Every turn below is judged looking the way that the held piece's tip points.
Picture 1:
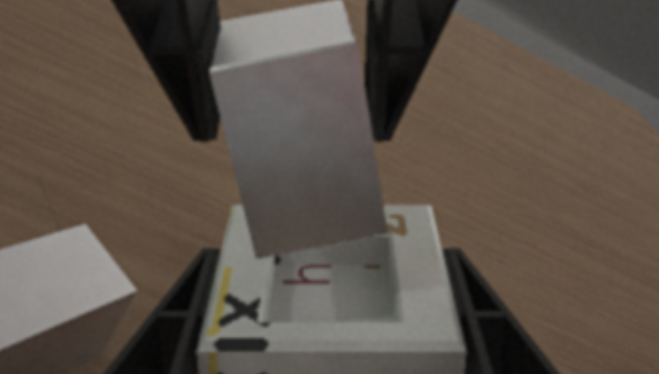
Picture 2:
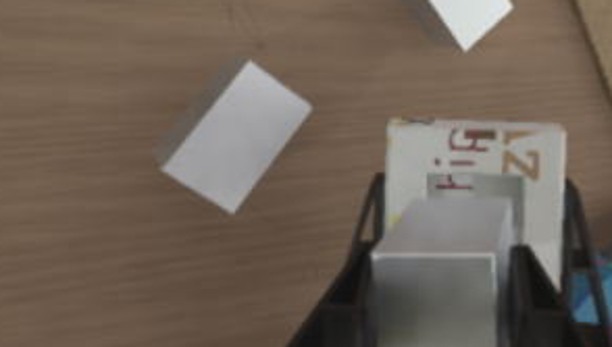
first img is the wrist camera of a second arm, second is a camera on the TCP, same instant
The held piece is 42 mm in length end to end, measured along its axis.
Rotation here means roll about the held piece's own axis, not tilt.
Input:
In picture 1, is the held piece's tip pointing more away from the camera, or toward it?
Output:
away

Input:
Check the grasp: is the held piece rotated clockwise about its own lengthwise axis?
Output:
no
